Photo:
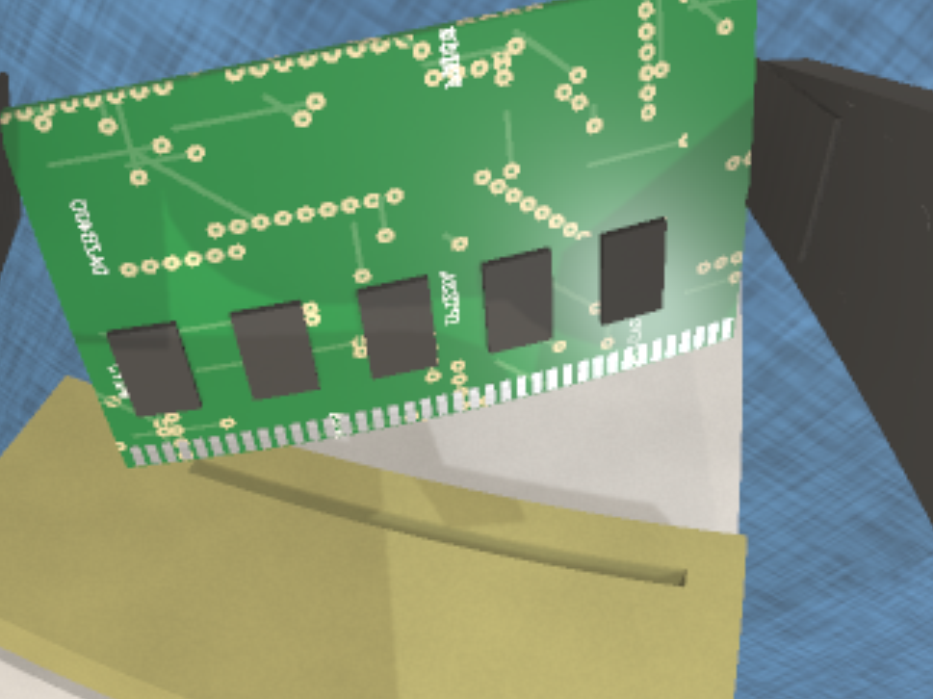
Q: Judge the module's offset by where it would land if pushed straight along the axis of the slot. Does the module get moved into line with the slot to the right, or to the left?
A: right
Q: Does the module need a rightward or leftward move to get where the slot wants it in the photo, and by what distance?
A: Rightward, 1 mm
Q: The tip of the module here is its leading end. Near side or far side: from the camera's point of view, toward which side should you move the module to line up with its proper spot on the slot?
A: Far side
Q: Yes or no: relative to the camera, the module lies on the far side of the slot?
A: No
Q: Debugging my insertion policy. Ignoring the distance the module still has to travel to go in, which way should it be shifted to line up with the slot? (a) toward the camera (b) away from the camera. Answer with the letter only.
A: b
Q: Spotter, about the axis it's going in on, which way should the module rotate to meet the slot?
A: Clockwise
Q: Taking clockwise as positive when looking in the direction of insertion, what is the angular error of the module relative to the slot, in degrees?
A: -26°
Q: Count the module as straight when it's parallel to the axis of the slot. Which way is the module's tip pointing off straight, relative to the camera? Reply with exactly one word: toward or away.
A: toward
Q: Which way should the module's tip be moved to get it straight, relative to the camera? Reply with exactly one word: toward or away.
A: away
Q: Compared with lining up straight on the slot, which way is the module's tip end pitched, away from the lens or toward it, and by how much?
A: Toward the lens, 2°
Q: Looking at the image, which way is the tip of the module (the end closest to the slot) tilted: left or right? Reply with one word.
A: right
